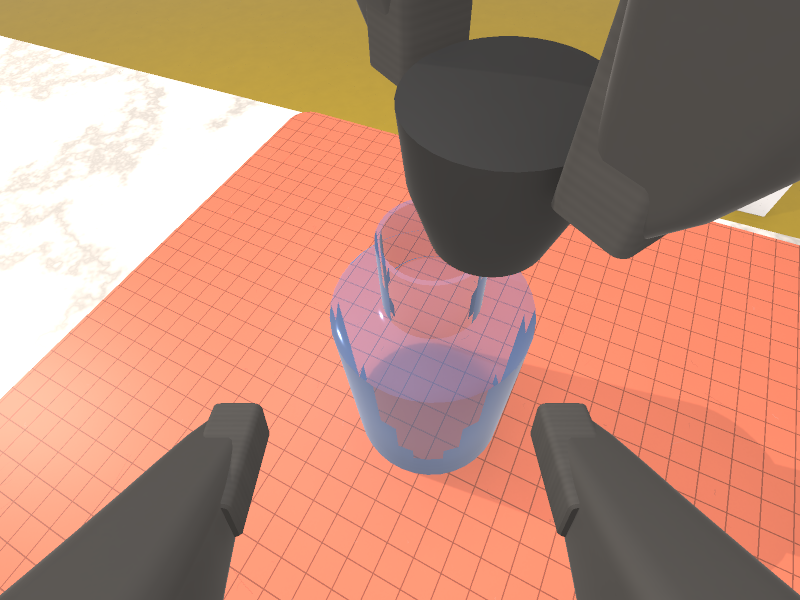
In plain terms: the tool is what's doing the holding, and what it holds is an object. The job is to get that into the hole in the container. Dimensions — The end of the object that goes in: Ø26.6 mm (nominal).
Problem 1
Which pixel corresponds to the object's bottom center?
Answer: (488, 229)

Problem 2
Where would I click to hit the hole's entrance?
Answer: (433, 237)

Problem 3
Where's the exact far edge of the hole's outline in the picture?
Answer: (437, 199)

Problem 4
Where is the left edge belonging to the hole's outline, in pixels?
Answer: (380, 233)

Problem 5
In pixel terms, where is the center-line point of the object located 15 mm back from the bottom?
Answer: (498, 156)

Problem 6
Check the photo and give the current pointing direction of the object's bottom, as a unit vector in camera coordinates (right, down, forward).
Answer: [0.06, 0.55, 0.83]

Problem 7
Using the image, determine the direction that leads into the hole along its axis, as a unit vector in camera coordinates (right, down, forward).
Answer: [0.04, 0.56, 0.83]

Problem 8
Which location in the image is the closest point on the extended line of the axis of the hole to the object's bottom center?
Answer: (435, 142)

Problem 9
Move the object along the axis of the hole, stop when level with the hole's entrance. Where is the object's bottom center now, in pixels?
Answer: (473, 316)

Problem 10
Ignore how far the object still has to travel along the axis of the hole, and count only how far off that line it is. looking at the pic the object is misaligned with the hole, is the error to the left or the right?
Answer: to the right

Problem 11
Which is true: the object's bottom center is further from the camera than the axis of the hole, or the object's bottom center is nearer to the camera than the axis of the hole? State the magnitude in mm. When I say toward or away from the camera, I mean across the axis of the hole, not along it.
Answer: nearer, 22 mm

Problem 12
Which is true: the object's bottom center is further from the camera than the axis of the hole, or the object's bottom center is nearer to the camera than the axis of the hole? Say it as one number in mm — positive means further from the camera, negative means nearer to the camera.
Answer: -22

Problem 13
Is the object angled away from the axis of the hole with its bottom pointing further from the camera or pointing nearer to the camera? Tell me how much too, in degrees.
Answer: further, 1 degree

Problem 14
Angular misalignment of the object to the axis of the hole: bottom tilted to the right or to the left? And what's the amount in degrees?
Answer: right, 1 degree
